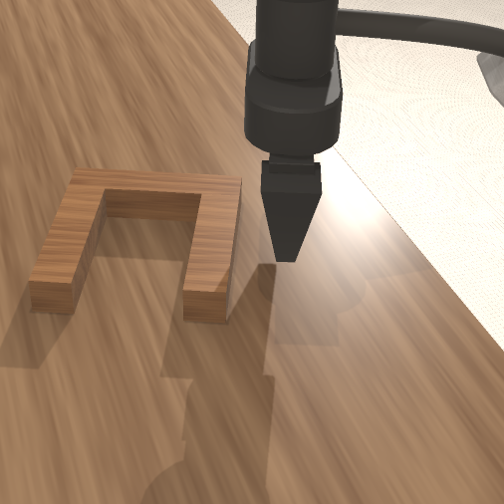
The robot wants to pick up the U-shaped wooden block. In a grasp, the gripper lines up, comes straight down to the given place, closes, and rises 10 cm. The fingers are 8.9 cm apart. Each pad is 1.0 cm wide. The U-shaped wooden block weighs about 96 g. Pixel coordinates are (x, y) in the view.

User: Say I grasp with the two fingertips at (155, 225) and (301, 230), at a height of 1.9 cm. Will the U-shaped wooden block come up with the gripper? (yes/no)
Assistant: yes
